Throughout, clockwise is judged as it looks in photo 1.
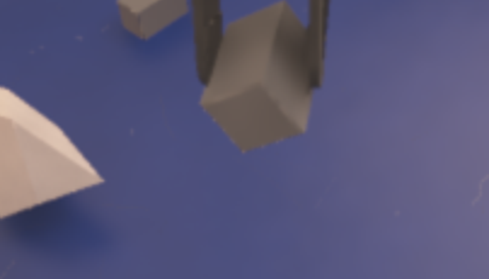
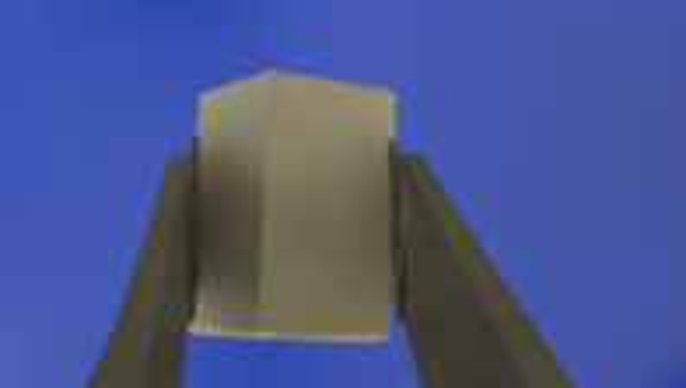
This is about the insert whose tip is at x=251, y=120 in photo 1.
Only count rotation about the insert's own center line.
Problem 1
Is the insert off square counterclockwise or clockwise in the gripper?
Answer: Counterclockwise
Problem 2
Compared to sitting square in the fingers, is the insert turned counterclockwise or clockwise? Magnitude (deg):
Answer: 29° counterclockwise
